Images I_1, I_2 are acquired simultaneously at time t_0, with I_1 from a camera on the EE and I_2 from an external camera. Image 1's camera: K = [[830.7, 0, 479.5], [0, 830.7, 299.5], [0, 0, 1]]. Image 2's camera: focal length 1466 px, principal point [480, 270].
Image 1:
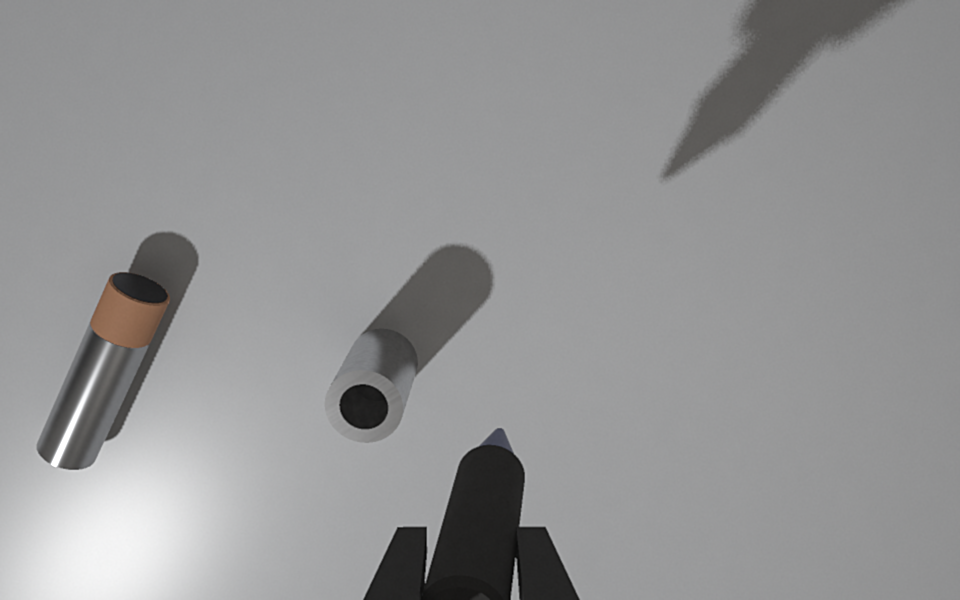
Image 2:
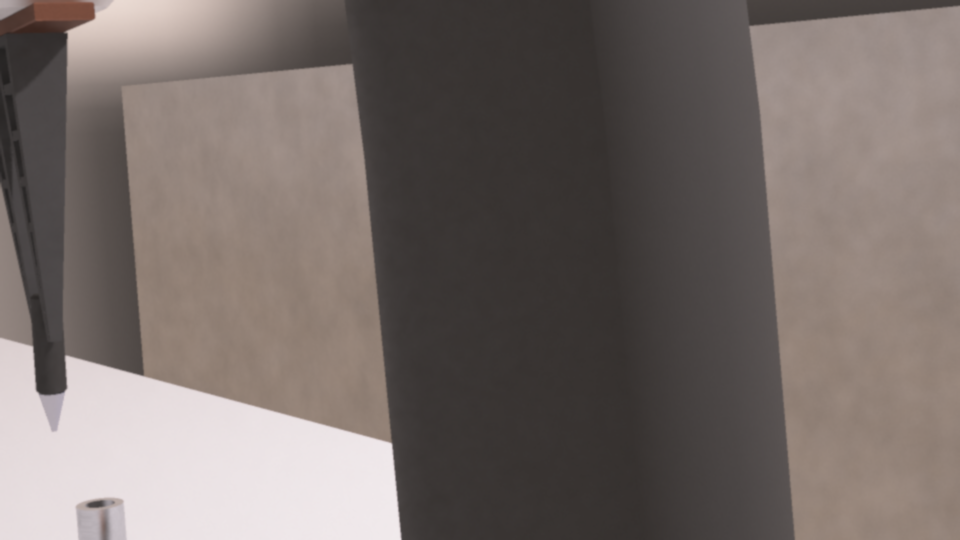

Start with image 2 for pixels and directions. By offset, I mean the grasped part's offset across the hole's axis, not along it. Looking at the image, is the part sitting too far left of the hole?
Yes
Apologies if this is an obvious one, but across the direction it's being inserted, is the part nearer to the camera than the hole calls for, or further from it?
further
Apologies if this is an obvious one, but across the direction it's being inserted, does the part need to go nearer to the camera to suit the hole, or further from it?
nearer
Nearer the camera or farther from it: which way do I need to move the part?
Nearer the camera.
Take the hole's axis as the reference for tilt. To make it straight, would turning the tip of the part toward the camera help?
Yes
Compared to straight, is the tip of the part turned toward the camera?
No
